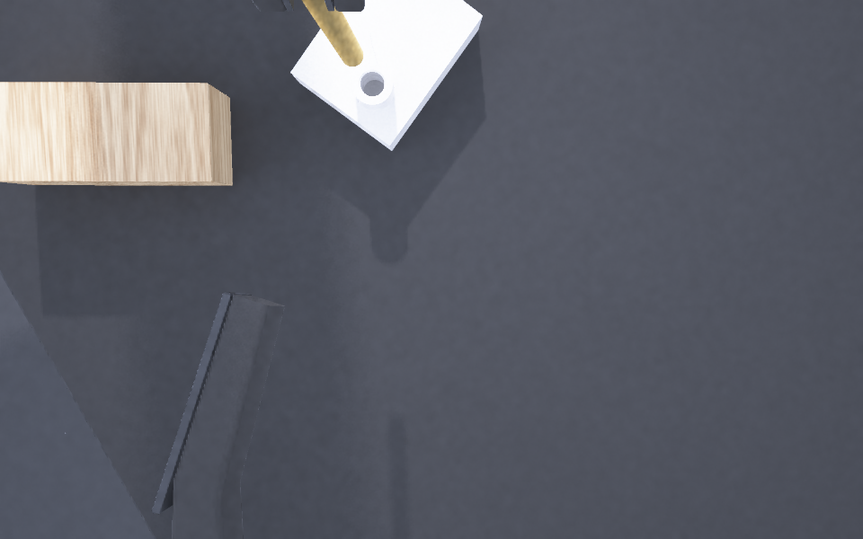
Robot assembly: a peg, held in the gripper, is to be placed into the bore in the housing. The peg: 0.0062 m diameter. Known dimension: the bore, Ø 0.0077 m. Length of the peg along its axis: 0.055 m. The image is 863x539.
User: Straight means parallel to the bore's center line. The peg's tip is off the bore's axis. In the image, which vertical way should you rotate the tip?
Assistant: Up

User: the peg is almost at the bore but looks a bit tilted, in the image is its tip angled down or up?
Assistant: its tip is angled down.

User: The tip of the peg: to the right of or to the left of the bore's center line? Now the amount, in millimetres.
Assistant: 2.8 mm left

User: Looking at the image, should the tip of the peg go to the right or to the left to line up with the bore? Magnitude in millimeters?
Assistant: 2.8 mm right

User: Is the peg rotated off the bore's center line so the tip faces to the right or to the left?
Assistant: right

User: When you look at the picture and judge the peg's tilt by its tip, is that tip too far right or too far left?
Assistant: The tip is too far right.
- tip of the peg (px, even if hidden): (352, 55)
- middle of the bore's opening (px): (372, 83)
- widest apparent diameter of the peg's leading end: 20 px
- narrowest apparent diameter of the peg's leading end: 19 px
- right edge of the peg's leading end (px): (362, 55)
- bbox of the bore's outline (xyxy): [360, 71, 384, 96]
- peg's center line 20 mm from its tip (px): (336, 28)

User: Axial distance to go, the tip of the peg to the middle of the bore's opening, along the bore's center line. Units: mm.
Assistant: Hard to tell from nearly end-on: about 27 to 48 mm. A side view would settle it.
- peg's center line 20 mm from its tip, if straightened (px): (343, 32)
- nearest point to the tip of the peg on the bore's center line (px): (363, 58)
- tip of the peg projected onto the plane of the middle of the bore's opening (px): (363, 81)
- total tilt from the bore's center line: 5°
